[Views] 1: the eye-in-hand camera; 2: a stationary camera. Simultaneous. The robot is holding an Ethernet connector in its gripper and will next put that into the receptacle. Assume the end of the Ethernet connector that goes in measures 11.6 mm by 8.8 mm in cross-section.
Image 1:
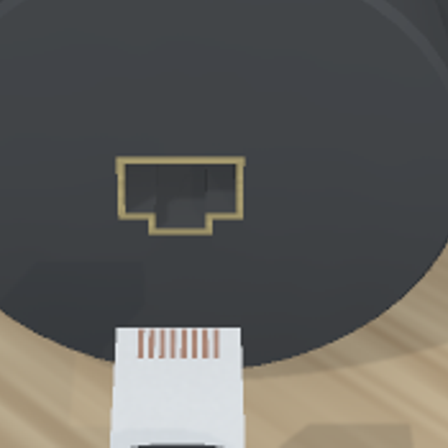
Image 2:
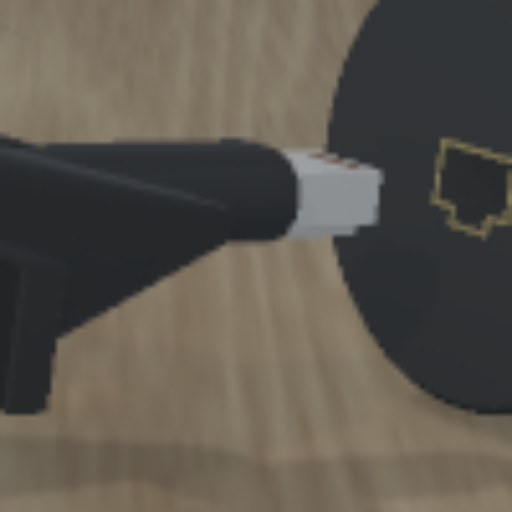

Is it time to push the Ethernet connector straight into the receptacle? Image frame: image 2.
Yes. It's lined up and straight, so push it straight in.
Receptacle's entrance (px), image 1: [180, 188]
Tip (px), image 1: [178, 350]
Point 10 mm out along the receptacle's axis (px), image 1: [179, 255]
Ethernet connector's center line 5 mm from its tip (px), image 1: [178, 393]
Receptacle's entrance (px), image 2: [474, 181]
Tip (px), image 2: [347, 187]
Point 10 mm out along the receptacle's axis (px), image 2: [418, 183]
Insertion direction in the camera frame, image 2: [0.73, 0.05, 0.68]
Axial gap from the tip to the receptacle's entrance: 22.3 mm
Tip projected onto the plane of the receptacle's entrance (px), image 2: [474, 183]
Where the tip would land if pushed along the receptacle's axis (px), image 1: [180, 189]
